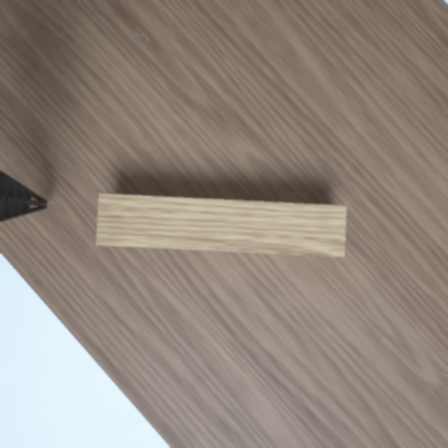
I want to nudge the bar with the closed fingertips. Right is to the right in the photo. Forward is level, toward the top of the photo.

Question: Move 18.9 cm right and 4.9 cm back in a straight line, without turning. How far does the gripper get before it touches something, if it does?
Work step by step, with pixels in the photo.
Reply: Path of the gripper's tip: (43, 204) to (342, 282)
Height above the table: 0.7 cm to 0.7 cm
After 4.0 cm, a finger hits the bar at (98, 208).
Answer: About 4.0 cm
